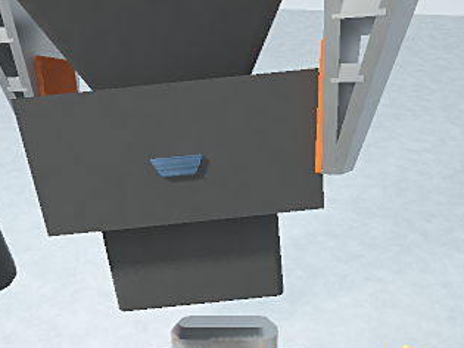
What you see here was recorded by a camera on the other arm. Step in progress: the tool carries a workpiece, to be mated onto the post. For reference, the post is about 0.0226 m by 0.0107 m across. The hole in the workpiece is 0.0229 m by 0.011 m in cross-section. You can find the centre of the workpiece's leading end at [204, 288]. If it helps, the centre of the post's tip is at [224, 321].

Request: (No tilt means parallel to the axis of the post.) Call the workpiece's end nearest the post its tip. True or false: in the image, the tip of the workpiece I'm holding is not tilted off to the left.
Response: True

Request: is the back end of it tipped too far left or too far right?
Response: left

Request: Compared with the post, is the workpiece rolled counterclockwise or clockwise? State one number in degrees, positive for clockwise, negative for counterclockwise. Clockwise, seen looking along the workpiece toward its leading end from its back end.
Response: -3

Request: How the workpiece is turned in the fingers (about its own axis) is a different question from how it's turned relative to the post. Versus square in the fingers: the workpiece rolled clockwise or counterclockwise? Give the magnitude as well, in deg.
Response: 24 degrees counterclockwise

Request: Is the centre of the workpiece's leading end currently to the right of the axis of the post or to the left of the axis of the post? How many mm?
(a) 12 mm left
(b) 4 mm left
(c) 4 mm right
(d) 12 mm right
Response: b
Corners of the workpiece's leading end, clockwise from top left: [137, 283], [276, 269], [284, 295], [118, 312]
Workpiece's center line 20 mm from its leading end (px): [189, 186]

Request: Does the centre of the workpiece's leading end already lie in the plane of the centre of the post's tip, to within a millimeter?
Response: No
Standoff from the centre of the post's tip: 7 mm
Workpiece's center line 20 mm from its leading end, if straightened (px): [199, 185]
